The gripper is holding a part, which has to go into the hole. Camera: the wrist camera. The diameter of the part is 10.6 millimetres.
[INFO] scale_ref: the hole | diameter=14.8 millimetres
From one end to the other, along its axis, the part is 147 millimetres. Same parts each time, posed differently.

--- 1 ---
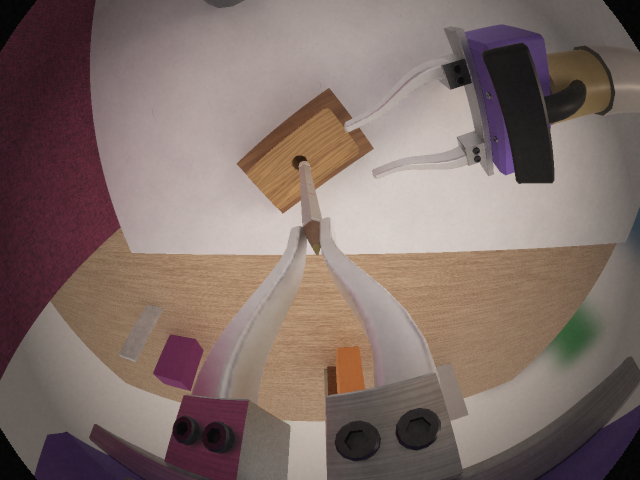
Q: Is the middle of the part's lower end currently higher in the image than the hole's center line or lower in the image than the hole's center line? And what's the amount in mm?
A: Lower, 2 mm
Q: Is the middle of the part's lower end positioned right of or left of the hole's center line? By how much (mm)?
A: Right, 5 mm
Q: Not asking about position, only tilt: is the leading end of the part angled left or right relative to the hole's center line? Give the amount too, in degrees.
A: Left, 5 degrees
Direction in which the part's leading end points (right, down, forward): [-0.09, -0.51, 0.85]

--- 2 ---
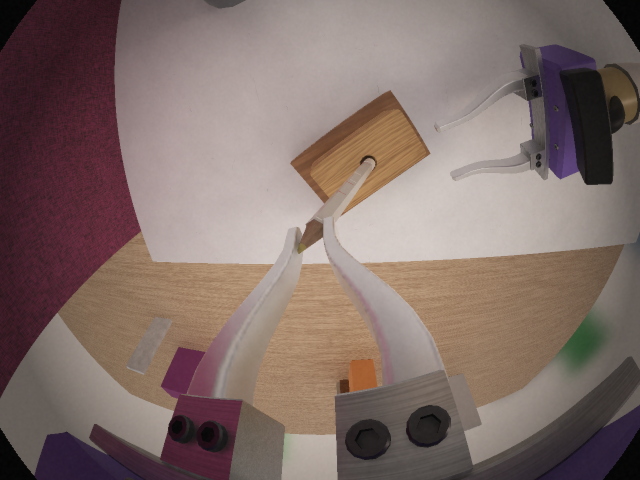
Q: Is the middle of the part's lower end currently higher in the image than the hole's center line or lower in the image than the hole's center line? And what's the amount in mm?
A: 0 mm
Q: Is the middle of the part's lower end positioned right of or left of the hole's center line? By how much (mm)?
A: Right, 1 mm
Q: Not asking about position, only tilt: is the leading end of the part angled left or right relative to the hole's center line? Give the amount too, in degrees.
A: Right, 21 degrees
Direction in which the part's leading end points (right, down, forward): [0.37, -0.51, 0.78]

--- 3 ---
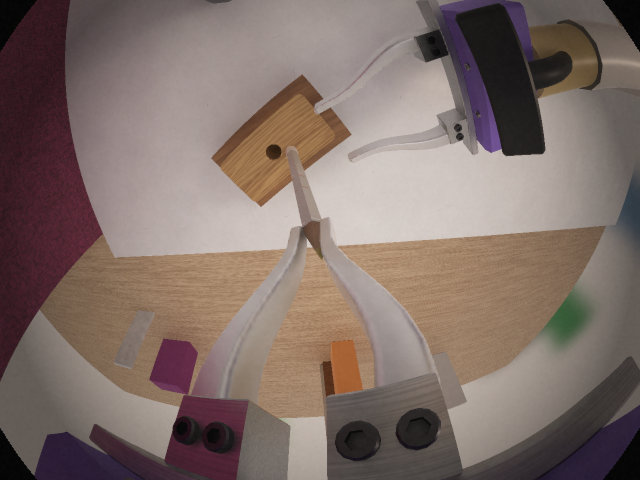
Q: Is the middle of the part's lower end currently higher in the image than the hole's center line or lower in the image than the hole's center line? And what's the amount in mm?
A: 0 mm
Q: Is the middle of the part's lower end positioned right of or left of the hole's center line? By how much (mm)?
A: Right, 17 mm
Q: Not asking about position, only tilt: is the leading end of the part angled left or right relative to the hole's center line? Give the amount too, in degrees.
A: Left, 6 degrees
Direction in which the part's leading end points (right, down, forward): [-0.19, -0.60, 0.77]
